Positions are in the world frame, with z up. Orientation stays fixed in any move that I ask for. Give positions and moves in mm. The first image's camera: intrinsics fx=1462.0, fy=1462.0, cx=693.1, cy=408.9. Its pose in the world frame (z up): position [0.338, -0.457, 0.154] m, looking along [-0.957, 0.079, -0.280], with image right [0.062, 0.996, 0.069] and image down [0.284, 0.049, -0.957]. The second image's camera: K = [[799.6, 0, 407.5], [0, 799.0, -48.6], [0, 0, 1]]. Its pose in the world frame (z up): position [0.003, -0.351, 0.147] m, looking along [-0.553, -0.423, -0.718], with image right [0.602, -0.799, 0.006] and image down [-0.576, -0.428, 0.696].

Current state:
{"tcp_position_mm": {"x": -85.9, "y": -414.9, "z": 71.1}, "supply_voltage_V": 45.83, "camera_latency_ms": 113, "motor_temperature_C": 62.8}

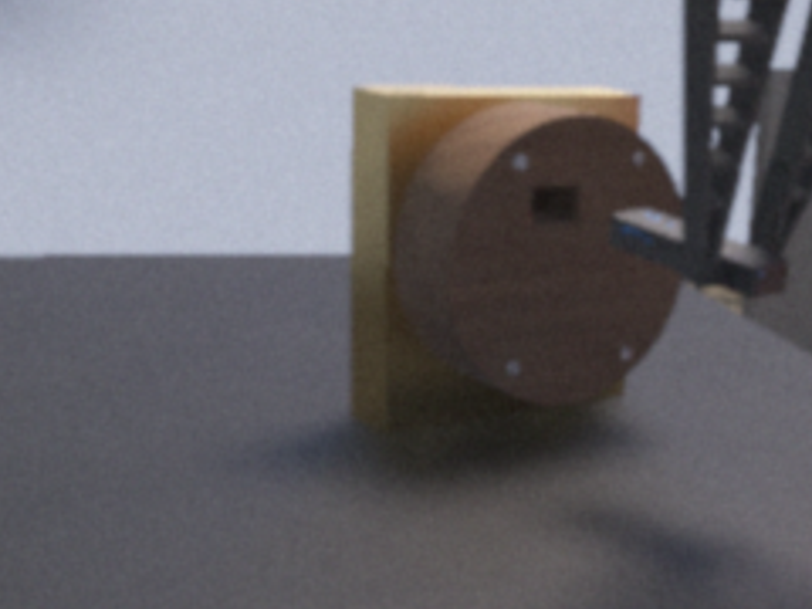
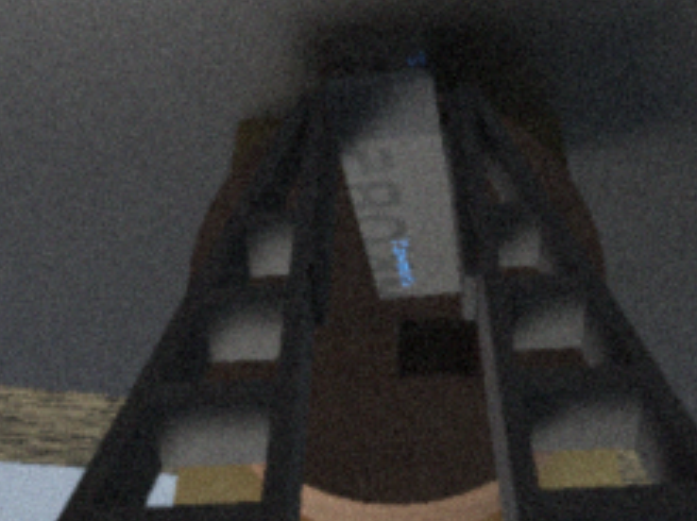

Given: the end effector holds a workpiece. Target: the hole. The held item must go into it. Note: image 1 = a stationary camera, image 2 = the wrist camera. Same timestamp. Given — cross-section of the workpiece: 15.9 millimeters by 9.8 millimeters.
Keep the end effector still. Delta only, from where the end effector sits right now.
{"x": 0.0, "y": 0.0, "z": 0.0}
